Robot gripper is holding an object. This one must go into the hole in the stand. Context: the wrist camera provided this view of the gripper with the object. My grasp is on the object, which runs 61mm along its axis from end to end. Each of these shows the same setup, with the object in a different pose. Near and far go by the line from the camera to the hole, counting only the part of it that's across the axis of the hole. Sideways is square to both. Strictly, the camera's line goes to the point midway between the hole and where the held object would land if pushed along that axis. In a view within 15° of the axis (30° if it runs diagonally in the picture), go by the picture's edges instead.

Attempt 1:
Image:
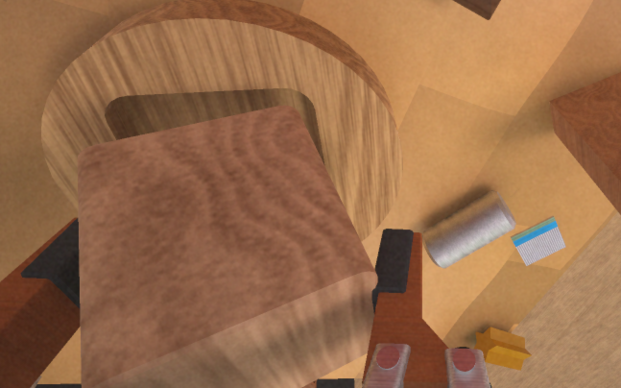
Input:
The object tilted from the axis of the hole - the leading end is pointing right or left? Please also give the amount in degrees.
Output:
left, 21 degrees

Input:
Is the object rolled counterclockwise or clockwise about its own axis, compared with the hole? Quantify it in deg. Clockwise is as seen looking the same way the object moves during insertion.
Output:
clockwise, 1 degree

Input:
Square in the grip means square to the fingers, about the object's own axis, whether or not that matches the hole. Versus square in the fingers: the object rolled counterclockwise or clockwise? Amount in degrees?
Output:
clockwise, 7 degrees

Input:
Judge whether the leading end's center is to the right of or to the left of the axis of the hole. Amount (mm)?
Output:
left, 2.2 mm
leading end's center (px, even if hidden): (222, 184)
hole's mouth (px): (235, 168)

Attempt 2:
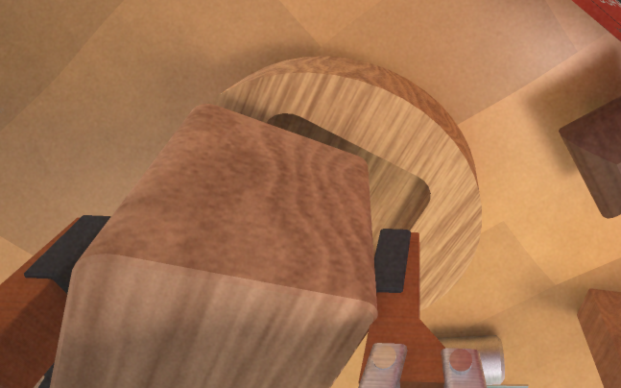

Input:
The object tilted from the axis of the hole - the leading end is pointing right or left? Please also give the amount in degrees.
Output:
left, 11 degrees

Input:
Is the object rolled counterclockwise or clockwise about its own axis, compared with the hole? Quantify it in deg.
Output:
counterclockwise, 2 degrees

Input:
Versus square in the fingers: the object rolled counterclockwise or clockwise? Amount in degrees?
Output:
clockwise, 28 degrees

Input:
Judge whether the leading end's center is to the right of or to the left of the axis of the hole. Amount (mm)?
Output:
left, 20.0 mm
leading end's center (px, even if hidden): (266, 195)
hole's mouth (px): (326, 212)

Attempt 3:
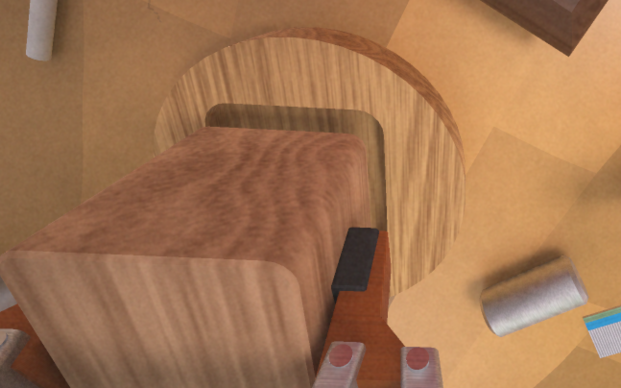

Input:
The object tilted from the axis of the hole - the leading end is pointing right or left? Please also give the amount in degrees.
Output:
0 degrees

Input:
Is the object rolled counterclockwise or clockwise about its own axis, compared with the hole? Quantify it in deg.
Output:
0 degrees

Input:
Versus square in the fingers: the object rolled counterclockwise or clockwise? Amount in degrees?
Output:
0 degrees

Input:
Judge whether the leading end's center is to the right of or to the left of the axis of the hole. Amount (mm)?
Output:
0.0 mm
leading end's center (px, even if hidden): (291, 201)
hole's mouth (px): (303, 185)

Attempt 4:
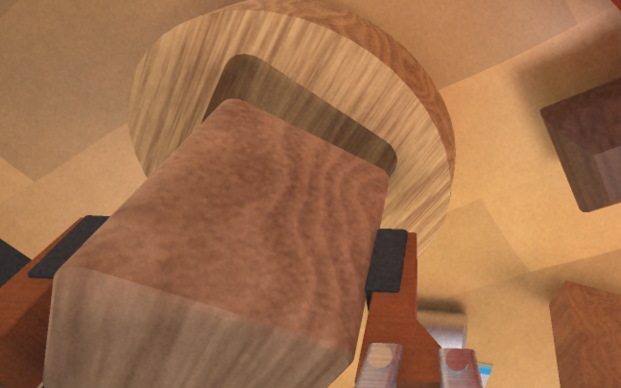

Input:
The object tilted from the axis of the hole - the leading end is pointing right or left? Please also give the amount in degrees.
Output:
left, 7 degrees

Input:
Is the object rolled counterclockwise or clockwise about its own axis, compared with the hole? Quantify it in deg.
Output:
counterclockwise, 3 degrees

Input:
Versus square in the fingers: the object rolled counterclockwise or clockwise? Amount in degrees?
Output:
clockwise, 31 degrees

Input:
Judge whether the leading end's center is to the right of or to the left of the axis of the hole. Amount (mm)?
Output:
right, 4.8 mm
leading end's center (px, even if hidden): (286, 191)
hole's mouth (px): (288, 165)
